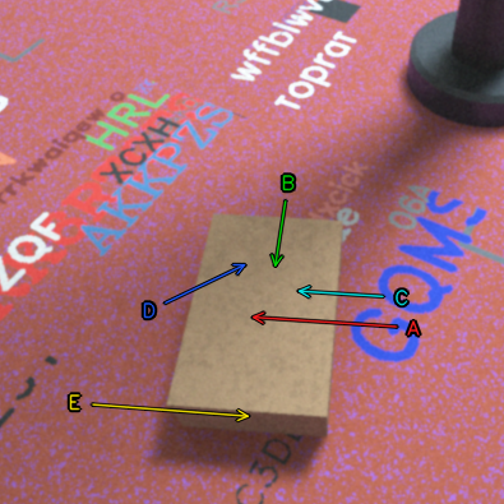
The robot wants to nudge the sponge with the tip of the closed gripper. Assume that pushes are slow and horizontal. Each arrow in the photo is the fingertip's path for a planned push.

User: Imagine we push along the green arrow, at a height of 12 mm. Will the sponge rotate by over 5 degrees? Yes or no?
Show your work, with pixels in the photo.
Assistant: The push goes from (285, 200) to (275, 265).
In the photo, it goes mostly down.
The center of mass is at (266, 318).
The push's line passes through the center of mass.
Pushing down, through the center of mass, slides it with almost no turn.
Answer: No
